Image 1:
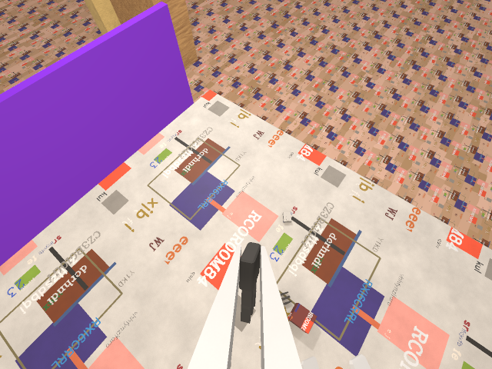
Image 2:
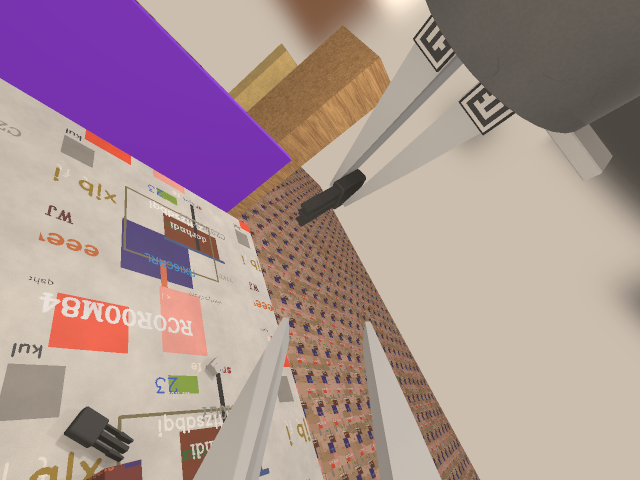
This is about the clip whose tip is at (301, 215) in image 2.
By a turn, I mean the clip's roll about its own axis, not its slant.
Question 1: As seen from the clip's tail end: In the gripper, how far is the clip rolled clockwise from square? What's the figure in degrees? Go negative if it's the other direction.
13

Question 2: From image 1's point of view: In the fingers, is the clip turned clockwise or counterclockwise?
Clockwise

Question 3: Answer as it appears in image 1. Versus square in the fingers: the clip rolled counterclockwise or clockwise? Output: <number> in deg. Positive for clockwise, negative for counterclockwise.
13
